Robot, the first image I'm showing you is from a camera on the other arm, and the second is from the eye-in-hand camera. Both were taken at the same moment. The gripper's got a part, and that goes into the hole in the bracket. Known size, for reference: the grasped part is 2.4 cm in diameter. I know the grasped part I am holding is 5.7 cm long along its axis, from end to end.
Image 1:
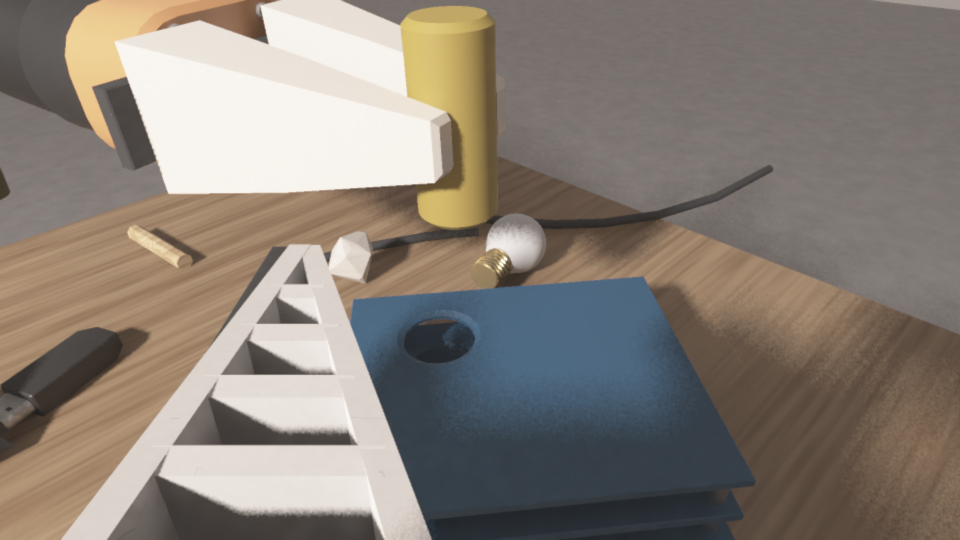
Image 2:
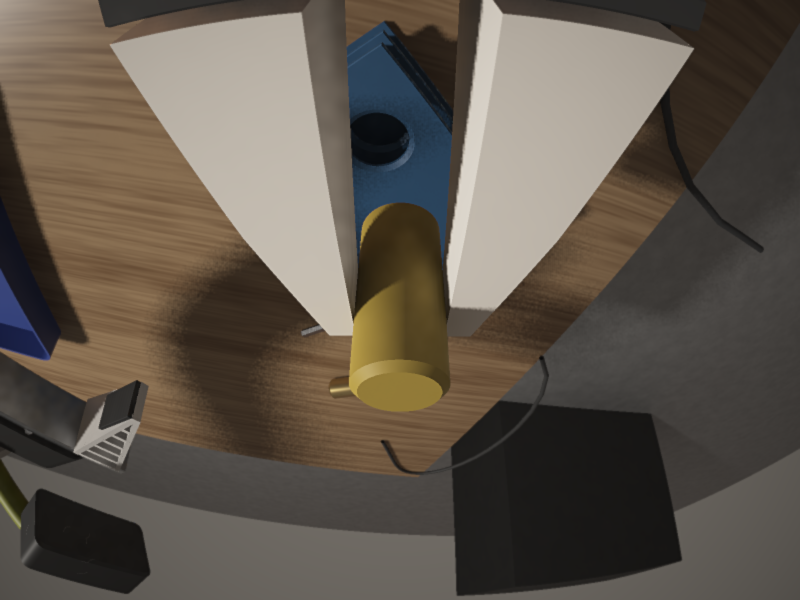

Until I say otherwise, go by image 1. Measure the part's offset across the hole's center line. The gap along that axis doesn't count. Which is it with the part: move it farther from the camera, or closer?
Move it closer to the camera, 5 mm.

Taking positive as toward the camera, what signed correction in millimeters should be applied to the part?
+5 mm

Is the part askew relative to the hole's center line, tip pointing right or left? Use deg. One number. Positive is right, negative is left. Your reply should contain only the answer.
0
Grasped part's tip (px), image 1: (458, 213)
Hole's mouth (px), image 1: (439, 335)
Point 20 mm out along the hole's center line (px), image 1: (434, 287)
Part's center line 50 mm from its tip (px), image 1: (448, 42)
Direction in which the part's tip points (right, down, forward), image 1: [0.03, 0.83, 0.56]
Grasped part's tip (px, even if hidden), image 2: (400, 228)
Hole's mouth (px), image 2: (377, 142)
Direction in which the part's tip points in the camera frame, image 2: [0.01, -0.78, 0.63]
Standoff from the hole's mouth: 44 mm
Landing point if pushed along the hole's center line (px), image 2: (401, 152)
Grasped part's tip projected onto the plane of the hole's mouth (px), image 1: (465, 324)

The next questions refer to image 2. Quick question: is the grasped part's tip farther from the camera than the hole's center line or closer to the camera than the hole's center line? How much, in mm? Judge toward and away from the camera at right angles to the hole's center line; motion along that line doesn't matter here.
Farther, 4 mm

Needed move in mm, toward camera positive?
4 mm
